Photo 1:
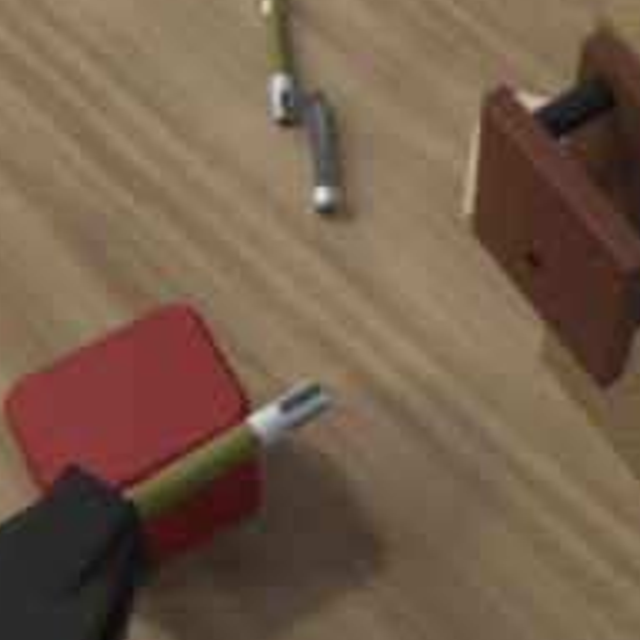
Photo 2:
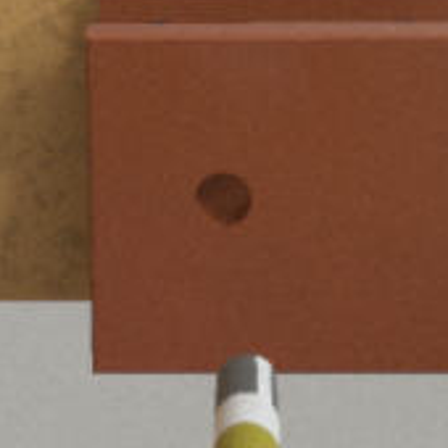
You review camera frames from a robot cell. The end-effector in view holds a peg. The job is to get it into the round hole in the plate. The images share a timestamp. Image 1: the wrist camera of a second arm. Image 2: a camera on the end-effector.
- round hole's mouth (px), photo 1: (536, 265)
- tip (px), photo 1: (320, 393)
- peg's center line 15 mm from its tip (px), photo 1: (220, 455)
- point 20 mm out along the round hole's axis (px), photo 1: (414, 339)
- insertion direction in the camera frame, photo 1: [0.84, -0.45, 0.31]
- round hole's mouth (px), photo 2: (223, 199)
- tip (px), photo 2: (246, 383)
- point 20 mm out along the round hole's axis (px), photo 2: (221, 291)
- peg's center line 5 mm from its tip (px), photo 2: (246, 416)
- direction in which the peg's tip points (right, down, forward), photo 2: [0.03, -0.14, 0.99]
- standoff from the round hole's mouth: 34.8 mm
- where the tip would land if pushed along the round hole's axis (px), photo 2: (244, 204)
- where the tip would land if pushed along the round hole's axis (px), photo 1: (539, 260)

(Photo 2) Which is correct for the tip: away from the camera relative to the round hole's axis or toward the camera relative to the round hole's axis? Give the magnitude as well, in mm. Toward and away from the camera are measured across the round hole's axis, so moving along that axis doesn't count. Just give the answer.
0.4 mm away

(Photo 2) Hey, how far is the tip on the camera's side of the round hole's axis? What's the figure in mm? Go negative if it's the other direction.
-0.4

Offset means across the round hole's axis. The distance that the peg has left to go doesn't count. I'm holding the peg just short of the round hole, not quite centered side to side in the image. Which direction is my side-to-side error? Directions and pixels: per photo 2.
Rightward.
